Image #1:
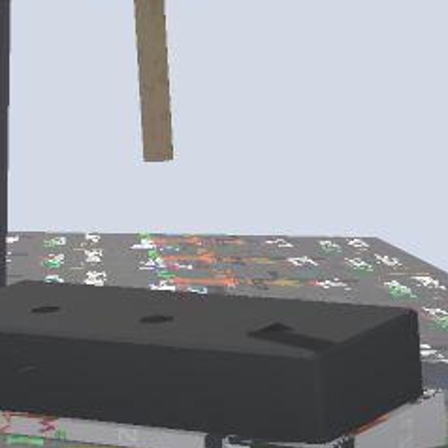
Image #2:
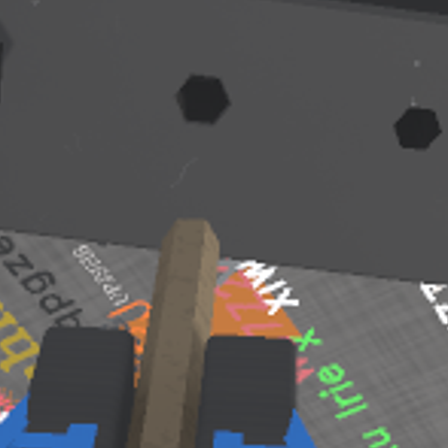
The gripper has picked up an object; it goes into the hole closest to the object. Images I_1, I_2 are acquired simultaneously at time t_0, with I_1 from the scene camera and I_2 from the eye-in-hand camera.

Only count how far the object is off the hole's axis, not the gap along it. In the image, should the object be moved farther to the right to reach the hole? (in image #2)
Yes
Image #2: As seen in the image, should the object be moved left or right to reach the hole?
Right
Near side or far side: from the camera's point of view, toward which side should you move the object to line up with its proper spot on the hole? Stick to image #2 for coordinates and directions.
Near side
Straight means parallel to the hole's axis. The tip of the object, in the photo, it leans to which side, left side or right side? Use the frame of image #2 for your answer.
right
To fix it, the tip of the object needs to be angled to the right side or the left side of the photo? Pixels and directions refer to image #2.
It needs to be angled to the left side.
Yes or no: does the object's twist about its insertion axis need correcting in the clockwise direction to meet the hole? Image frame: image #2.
Yes
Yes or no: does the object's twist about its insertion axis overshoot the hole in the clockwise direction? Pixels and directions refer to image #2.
No
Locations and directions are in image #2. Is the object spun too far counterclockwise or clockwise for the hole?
Counterclockwise
